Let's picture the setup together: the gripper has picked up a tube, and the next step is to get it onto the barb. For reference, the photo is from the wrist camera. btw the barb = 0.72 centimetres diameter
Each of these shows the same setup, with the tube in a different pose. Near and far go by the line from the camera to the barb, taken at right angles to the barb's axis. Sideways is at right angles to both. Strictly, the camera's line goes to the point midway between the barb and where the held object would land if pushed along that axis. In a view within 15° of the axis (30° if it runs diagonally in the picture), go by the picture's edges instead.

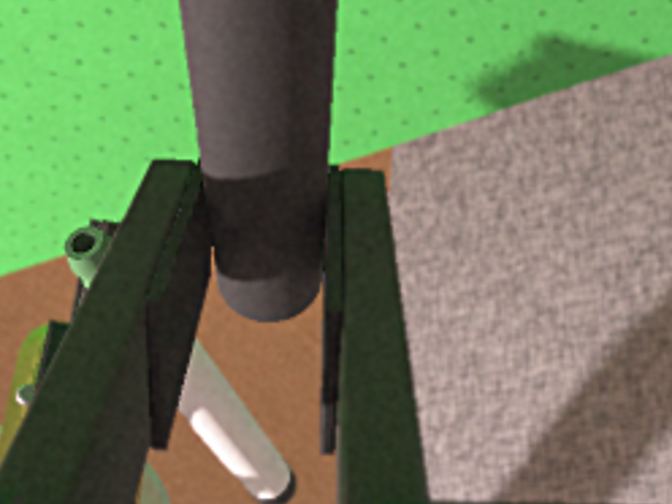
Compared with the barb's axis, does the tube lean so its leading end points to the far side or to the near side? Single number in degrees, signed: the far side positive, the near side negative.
11

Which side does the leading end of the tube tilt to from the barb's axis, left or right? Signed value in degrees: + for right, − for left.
-11

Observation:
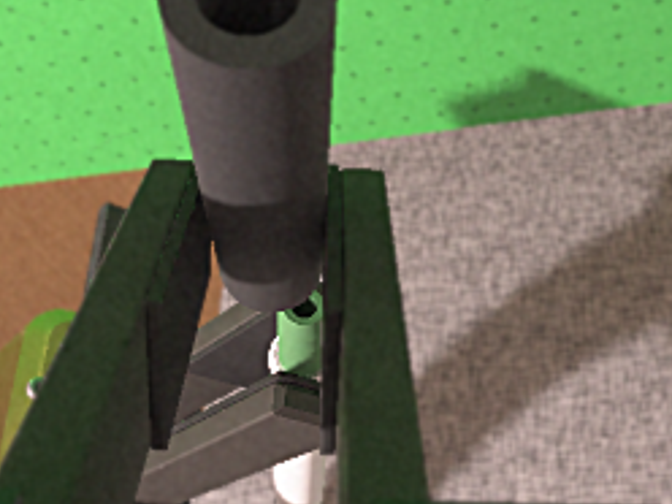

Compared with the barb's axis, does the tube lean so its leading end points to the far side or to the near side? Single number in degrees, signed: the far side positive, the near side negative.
9

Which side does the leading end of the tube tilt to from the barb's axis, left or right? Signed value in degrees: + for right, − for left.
1

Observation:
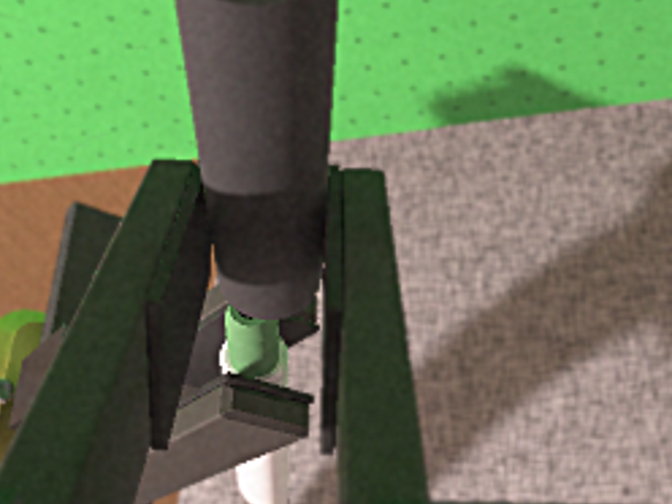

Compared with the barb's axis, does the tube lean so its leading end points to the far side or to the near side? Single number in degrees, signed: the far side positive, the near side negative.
3

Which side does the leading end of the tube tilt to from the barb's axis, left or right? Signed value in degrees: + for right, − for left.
0

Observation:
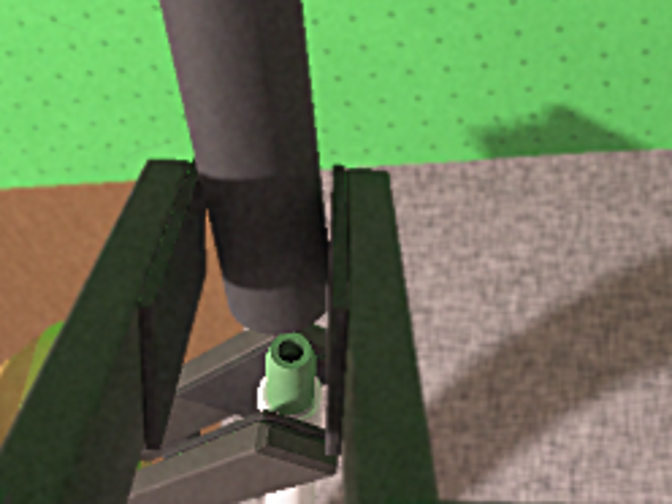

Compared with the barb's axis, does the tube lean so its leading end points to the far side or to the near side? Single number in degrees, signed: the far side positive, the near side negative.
-15

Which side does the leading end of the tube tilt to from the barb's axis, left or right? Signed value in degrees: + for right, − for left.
6

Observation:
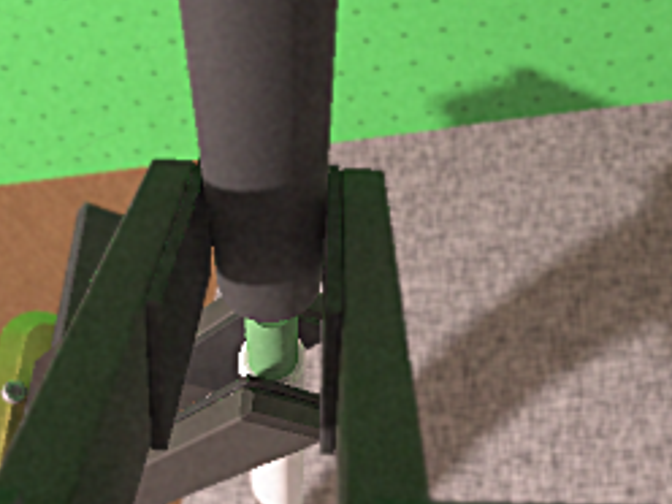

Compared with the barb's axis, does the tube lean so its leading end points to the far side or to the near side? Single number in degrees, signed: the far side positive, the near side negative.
0

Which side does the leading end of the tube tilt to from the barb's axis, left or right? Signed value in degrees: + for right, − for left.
0
